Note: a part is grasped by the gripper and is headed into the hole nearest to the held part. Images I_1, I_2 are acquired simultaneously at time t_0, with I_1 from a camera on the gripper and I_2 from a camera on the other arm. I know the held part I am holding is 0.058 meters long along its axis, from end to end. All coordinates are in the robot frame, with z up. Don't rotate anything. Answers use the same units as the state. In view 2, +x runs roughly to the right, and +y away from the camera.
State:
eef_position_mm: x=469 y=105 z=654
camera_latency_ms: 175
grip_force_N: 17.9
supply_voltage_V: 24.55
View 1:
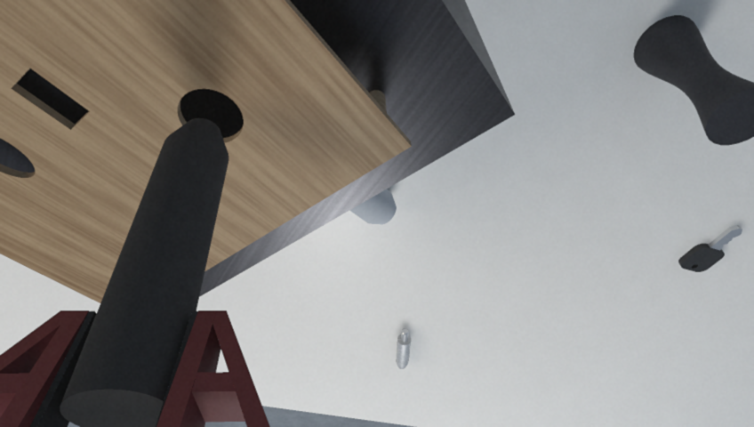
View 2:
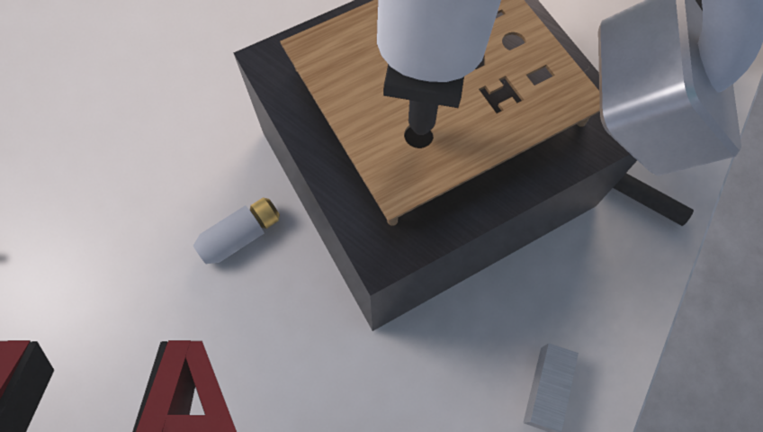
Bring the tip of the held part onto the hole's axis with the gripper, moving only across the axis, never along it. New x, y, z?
x=468 y=105 z=654
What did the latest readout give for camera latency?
175 ms
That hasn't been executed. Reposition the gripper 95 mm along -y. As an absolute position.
x=469 y=10 z=654
